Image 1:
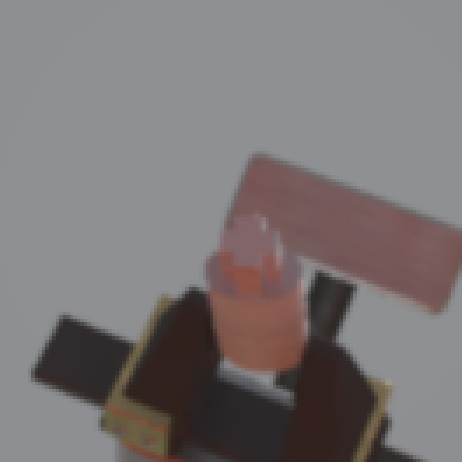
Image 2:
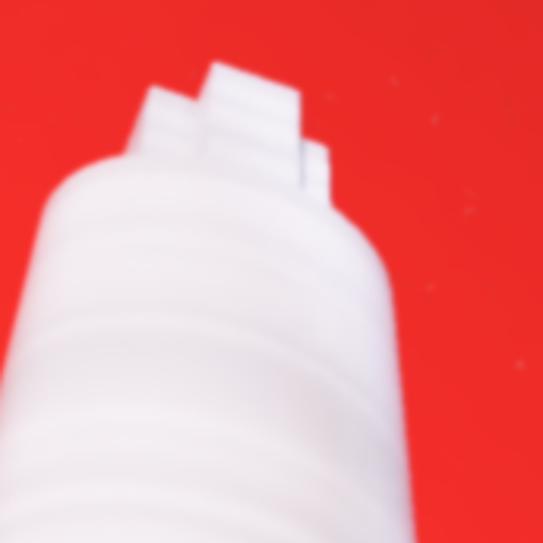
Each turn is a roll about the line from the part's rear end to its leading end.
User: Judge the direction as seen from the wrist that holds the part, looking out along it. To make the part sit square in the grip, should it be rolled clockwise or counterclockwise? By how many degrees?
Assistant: Counterclockwise, 19°
